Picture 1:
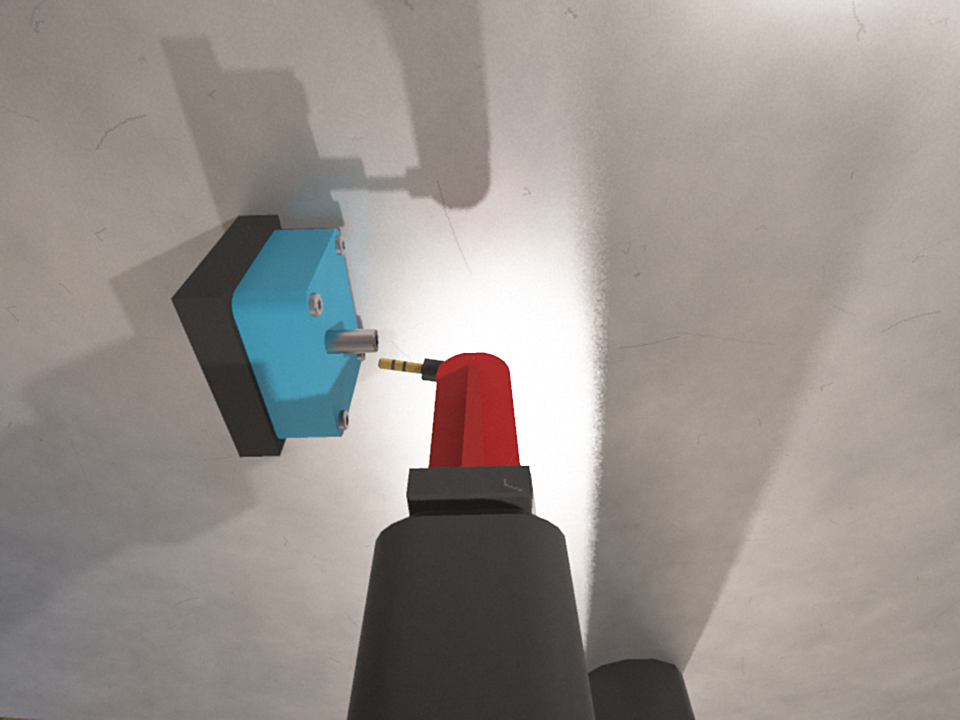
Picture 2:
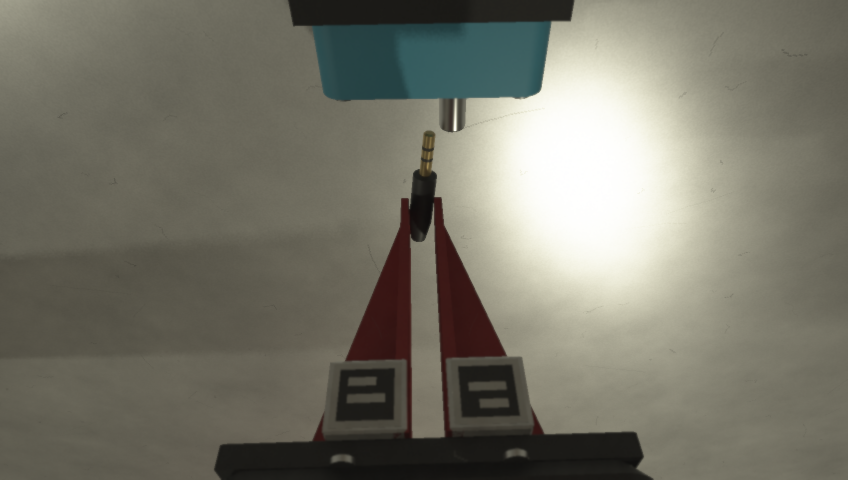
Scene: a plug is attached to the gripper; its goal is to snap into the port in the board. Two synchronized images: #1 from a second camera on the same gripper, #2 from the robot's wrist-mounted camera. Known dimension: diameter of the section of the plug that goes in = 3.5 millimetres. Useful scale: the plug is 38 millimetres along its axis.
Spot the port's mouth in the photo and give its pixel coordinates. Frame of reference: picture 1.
[376, 340]

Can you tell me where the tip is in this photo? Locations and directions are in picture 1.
[379, 362]

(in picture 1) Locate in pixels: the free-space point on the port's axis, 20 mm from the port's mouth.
[441, 339]

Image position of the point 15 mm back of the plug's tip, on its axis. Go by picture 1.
[426, 369]

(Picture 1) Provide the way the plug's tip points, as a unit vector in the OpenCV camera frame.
[-0.99, -0.14, 0.03]

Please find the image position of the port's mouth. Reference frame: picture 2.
[452, 125]

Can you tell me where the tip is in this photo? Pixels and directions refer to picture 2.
[429, 132]

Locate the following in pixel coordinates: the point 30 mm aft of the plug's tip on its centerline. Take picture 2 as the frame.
[420, 218]

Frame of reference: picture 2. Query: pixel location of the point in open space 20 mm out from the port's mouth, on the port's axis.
[450, 180]

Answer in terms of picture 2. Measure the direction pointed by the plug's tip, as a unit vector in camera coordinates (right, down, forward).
[0.09, -0.78, -0.62]

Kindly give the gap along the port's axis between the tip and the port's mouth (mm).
0.3 mm

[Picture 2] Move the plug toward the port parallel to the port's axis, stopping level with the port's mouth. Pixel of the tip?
[429, 131]

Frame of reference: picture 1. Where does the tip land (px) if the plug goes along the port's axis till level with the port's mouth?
[378, 363]

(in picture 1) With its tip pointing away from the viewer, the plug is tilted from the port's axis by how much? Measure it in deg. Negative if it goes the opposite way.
2

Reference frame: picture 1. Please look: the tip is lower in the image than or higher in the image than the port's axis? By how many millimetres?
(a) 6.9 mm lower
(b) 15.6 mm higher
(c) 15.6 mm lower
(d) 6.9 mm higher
a

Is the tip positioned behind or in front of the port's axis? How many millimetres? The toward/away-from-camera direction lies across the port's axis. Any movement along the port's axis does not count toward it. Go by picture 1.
behind, 1.5 mm

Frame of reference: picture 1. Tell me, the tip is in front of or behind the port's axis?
behind

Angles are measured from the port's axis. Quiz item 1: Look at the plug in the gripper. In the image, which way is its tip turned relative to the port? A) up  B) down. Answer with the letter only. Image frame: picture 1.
A

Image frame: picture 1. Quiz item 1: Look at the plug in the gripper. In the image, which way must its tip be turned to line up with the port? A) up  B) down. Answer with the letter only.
B

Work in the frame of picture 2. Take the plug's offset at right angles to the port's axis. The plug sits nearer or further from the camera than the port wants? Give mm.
Nearer, 3.1 mm.
